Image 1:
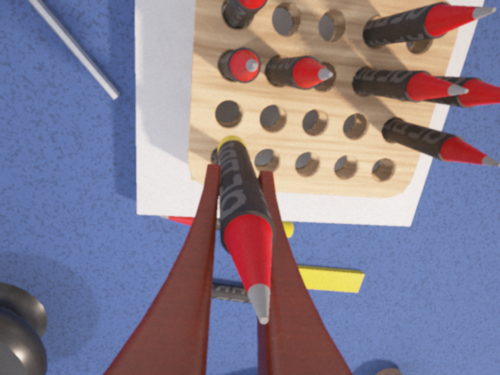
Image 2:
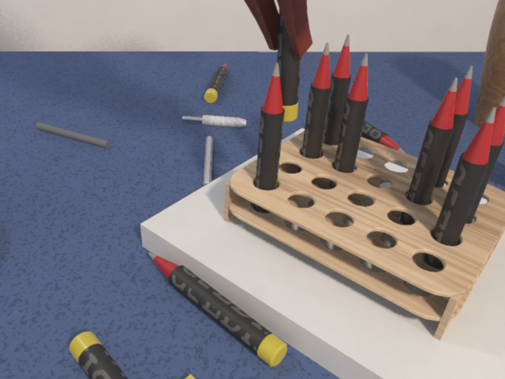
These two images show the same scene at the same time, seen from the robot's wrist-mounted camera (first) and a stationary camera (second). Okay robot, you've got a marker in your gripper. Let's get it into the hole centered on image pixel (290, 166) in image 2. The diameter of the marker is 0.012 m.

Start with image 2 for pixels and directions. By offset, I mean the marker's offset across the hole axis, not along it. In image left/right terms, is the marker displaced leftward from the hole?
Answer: Yes
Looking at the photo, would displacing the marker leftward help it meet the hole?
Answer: No
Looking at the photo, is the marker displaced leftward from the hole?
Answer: Yes
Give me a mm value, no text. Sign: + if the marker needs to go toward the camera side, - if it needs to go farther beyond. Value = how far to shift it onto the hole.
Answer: -7.8
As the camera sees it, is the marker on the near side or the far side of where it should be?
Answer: the near side
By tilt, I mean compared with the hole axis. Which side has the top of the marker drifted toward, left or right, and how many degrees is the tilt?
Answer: Left, 3°
